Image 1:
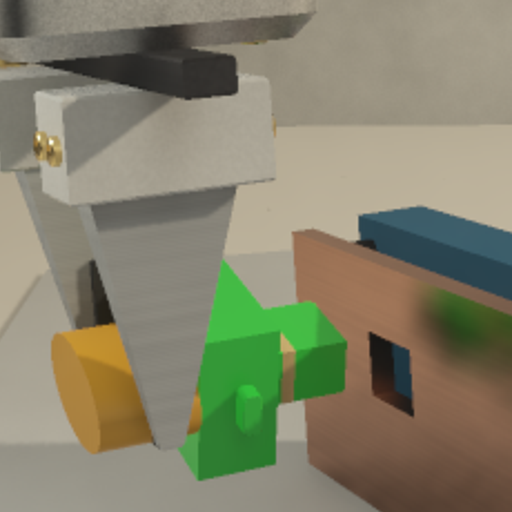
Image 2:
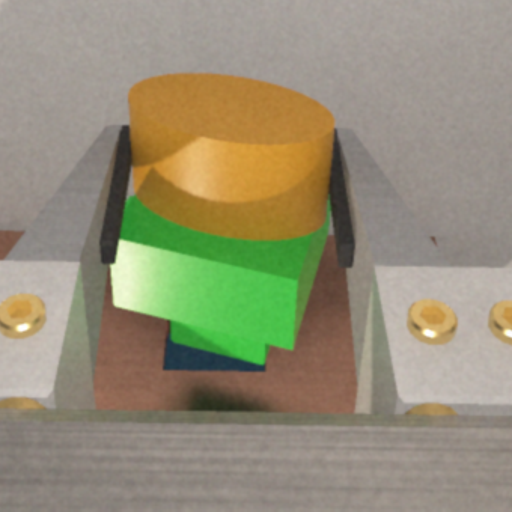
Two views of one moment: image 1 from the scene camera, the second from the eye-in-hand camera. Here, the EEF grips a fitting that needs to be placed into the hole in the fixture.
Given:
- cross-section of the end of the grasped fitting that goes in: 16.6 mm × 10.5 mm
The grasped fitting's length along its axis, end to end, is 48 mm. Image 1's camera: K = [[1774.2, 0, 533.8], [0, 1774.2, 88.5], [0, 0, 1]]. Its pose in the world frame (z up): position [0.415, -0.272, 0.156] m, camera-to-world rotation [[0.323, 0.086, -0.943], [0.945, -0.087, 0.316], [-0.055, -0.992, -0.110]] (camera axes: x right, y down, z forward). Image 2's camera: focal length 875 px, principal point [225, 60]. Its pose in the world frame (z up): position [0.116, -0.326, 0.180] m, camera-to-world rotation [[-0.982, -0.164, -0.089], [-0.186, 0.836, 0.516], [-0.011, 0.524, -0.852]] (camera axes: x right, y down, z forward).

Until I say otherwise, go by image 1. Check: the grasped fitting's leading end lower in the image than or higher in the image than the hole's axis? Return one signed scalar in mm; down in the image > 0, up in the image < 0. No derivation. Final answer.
-7
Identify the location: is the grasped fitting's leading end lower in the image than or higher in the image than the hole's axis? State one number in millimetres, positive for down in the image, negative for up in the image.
-7
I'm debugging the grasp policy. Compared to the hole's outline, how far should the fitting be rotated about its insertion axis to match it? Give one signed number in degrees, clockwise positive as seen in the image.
-17°
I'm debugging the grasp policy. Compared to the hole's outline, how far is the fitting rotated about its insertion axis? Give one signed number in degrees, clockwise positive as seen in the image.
17°
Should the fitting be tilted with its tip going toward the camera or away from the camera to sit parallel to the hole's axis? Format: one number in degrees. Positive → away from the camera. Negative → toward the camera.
0
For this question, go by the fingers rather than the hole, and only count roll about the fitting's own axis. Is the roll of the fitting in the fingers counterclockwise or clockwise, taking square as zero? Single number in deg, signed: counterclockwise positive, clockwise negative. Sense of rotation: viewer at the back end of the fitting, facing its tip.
-17
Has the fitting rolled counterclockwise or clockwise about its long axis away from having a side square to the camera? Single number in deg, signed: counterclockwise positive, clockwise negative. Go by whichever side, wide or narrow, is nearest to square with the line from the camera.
-32
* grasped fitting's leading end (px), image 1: [329, 345]
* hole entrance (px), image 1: [390, 373]
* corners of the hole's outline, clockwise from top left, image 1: [368, 330], [409, 350], [414, 417], [372, 395]
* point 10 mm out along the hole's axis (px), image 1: [341, 382]
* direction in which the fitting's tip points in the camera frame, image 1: [0.87, -0.10, 0.48]
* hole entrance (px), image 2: [215, 343]
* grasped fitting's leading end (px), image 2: [226, 331]
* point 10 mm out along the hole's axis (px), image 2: [215, 305]
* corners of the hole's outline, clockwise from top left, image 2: [167, 316], [264, 317], [266, 371], [162, 370]
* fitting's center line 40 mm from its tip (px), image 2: [228, 148]
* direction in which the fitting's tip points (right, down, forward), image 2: [-0.01, 0.85, 0.52]
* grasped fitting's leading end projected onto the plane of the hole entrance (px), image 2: [225, 373]
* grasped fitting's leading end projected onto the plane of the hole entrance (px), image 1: [383, 335]
